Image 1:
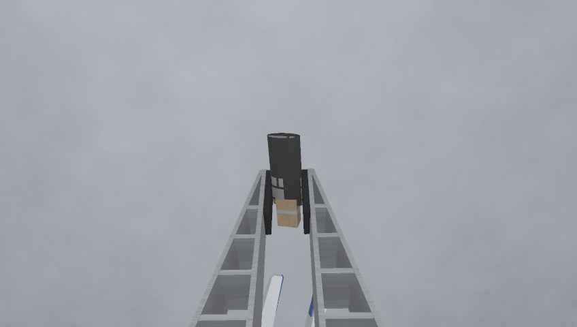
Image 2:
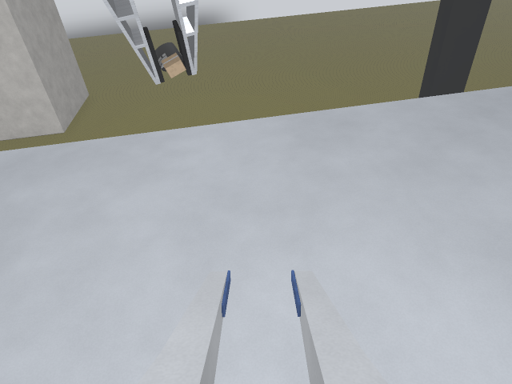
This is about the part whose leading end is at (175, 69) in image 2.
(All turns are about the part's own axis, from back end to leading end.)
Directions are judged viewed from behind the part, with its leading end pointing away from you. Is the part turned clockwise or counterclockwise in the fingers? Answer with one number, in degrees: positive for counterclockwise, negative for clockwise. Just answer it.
-15
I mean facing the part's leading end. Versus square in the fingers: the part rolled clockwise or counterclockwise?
counterclockwise
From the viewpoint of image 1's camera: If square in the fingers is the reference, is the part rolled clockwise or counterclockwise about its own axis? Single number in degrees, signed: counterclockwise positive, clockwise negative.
-15
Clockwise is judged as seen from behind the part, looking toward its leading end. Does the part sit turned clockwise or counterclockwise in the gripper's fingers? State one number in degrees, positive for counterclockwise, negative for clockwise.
-15
